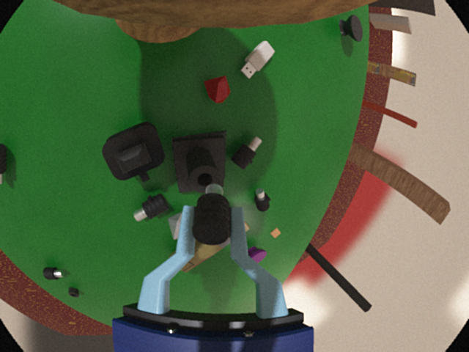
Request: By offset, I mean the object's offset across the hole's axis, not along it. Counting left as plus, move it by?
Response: 3.8 mm
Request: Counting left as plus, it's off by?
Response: -3.8 mm
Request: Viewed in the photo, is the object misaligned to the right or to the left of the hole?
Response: Right
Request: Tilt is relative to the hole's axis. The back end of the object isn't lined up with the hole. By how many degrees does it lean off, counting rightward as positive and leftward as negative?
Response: -16°
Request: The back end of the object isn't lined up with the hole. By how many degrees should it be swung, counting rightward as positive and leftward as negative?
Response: +16°
